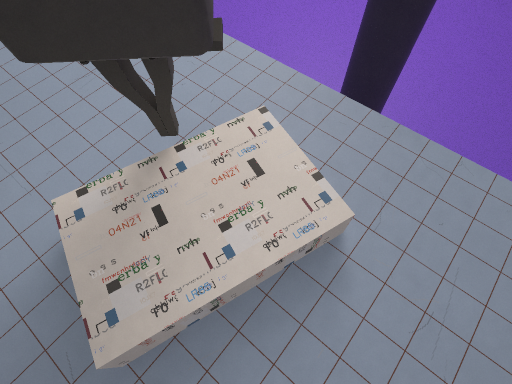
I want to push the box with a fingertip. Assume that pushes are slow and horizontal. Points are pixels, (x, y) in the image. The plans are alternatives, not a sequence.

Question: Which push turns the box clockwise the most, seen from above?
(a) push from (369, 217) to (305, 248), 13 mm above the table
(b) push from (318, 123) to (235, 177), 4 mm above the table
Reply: (a)

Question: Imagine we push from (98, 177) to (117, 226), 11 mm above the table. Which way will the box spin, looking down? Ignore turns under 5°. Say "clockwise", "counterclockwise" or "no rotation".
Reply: counterclockwise

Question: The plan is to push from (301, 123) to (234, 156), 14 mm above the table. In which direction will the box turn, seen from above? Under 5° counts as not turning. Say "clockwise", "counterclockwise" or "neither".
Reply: counterclockwise

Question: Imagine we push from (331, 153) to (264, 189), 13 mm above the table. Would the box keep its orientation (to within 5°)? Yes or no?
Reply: Yes

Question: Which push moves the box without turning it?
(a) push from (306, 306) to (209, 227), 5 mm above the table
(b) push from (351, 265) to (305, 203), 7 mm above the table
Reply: (a)

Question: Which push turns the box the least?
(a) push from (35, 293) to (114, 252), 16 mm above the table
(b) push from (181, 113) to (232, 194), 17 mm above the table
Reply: (a)
